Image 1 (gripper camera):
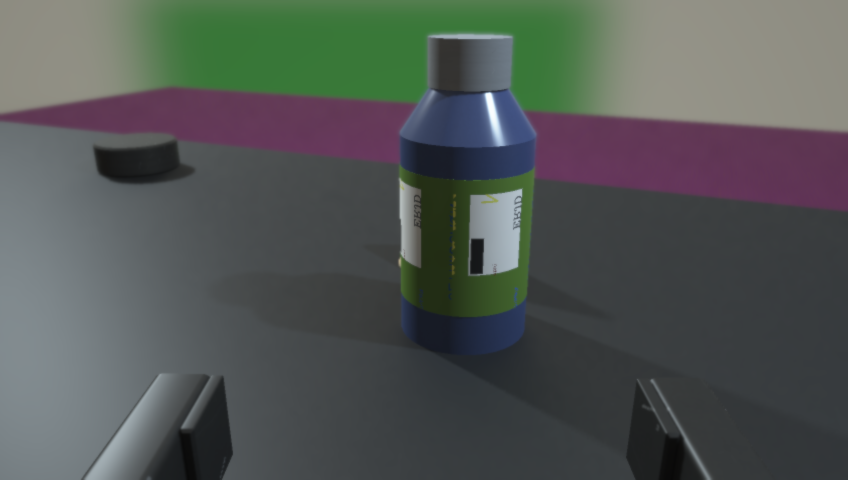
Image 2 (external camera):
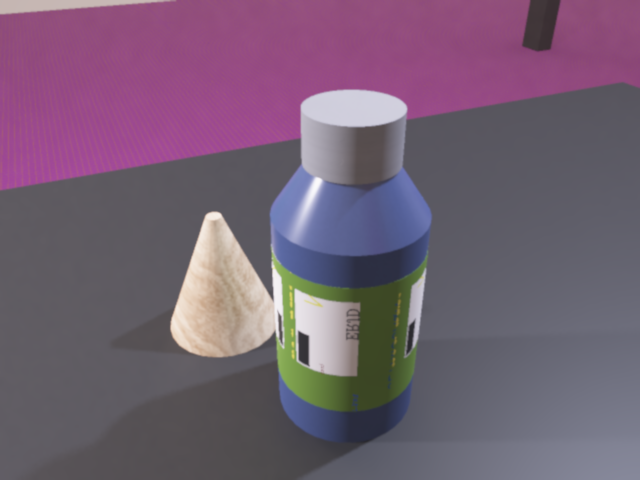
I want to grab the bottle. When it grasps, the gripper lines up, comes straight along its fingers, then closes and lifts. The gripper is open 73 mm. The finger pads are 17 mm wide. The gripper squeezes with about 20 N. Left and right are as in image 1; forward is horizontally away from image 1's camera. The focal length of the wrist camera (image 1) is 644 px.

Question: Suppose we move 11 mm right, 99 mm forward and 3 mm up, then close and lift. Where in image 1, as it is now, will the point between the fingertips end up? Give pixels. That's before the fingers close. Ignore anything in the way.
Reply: (461, 224)

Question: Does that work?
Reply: No.
